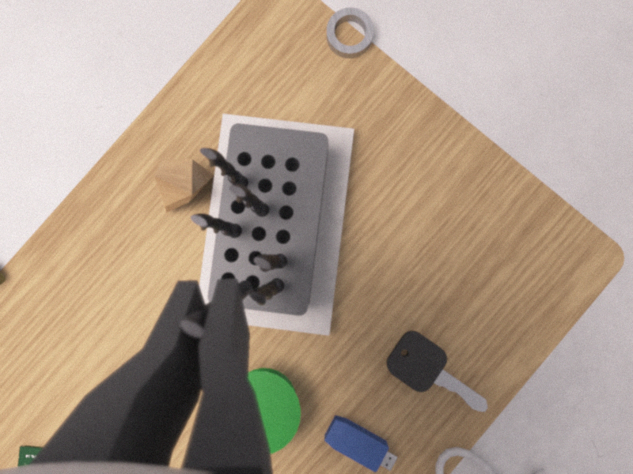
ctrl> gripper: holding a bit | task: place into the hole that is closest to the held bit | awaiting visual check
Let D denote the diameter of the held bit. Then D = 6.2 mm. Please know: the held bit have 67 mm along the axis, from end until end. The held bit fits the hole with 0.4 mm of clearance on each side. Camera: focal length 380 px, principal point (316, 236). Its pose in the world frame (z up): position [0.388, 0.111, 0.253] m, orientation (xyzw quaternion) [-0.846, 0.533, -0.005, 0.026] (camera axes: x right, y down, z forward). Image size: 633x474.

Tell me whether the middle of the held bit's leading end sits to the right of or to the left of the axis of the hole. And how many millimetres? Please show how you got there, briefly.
Leading end at (245, 287), hole at (252, 282)
Gap along the axis ≈ 20.5 mm
Pushed straight in, it lands at (254, 284)
Its miss has a component of 1.9 px right
Scale that way ≈ 2.18 px/mm
Offset = 1.9 / 2.18 = 0.9 mm
Answer: right, 0.9 mm
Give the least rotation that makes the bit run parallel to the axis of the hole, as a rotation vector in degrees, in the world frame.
[-3, 2, 0]
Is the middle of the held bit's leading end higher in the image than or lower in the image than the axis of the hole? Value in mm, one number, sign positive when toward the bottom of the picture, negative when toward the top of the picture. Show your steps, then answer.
Leading end at (245, 287), hole at (252, 282)
Gap along the axis ≈ 20.5 mm
Pushed straight in, it lands at (254, 284)
Its miss has a component of 1.5 px toward the bottom of the picture
Scale that way ≈ 2.19 px/mm
Offset = 1.5 / 2.19 = 0.7 mm
Answer: +0.7
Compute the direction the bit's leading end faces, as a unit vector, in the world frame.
[0.04, 0.05, -1.00]
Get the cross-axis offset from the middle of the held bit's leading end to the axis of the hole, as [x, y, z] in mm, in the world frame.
[0.2, 1.1, 0.0]
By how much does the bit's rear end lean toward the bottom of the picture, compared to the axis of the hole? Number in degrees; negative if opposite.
+3
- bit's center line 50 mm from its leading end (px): (212, 313)
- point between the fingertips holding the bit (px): (216, 308)
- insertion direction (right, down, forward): [0.02, 0.05, 1.00]
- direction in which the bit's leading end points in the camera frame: [-0.01, 0.00, 1.00]
